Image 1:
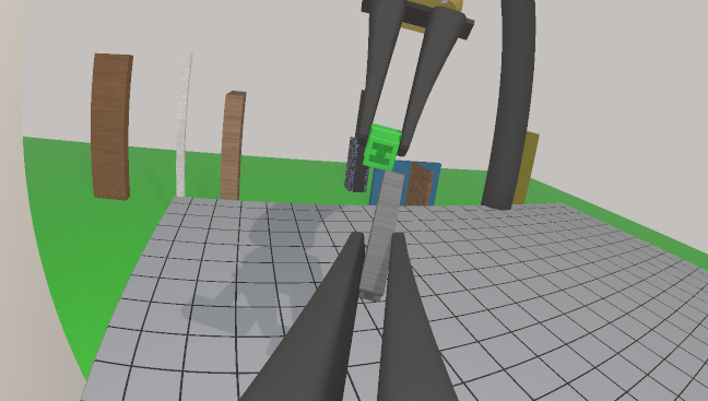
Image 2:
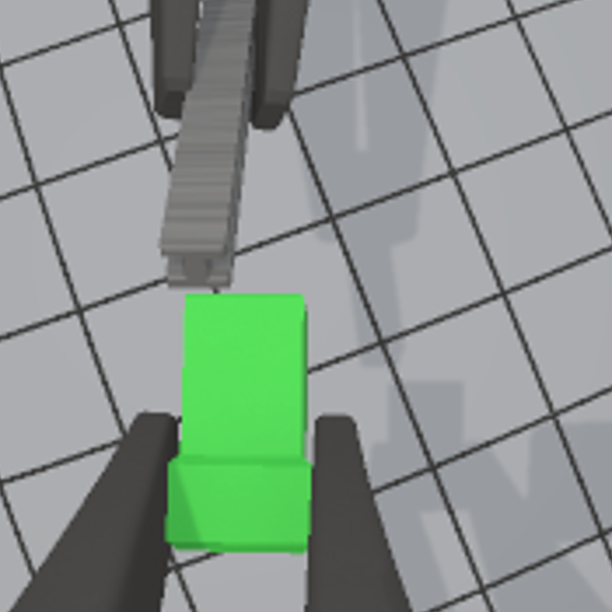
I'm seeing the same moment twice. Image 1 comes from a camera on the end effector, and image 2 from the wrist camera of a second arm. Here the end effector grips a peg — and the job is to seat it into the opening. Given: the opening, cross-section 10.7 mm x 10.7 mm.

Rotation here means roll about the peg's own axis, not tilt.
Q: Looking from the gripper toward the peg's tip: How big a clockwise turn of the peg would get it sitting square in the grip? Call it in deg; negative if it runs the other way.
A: -15.1

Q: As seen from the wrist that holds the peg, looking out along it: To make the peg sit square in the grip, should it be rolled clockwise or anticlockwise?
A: Anticlockwise

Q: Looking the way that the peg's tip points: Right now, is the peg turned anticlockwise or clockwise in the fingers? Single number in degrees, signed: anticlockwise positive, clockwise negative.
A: -15.1

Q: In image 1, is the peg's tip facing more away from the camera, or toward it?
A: Away
